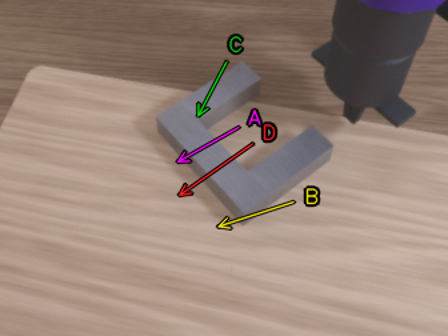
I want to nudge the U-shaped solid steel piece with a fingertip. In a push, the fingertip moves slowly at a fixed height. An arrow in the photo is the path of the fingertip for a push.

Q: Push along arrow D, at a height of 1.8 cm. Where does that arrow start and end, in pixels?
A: From (252, 143) to (179, 195)

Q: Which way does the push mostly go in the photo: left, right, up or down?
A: left

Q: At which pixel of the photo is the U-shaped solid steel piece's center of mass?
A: (234, 143)

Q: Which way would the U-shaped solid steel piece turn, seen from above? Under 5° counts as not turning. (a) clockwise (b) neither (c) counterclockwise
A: a
